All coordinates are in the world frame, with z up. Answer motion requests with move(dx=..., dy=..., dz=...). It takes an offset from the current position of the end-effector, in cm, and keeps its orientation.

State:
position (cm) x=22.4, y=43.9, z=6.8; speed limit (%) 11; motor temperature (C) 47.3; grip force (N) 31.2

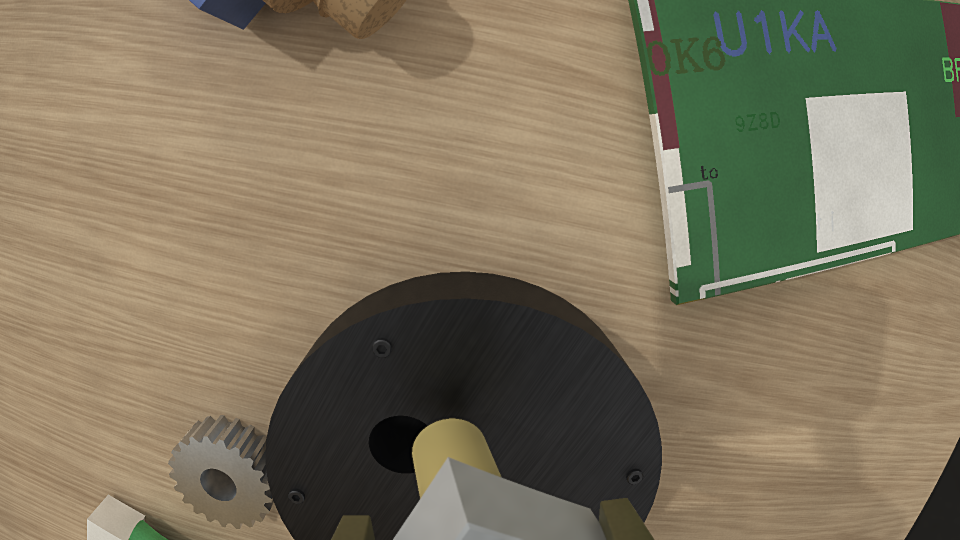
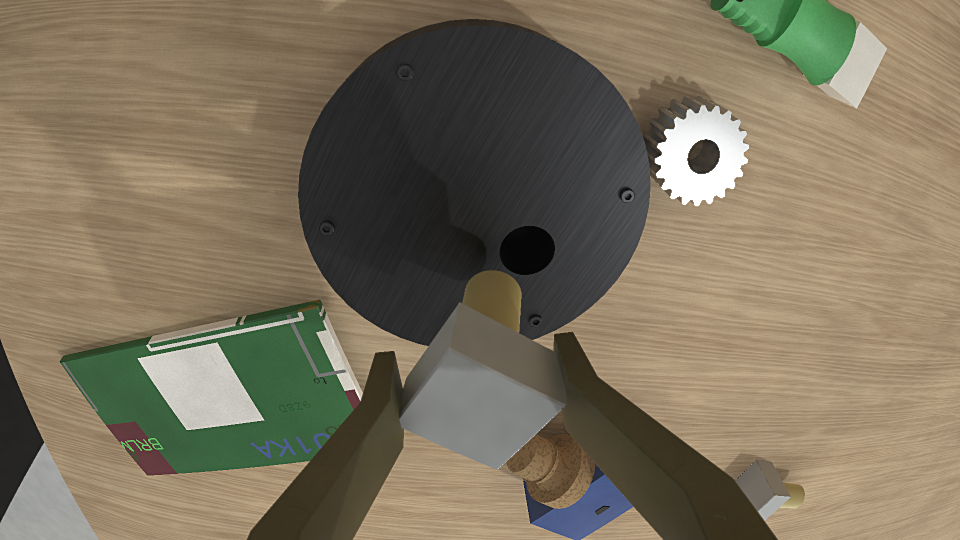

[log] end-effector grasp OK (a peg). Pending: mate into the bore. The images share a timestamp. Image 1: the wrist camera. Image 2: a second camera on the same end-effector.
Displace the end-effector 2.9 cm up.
move(dx=0.0, dy=0.0, dz=2.9)

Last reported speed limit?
11%

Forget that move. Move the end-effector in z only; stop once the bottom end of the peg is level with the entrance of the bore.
move(dx=0.0, dy=0.0, dz=-1.1)
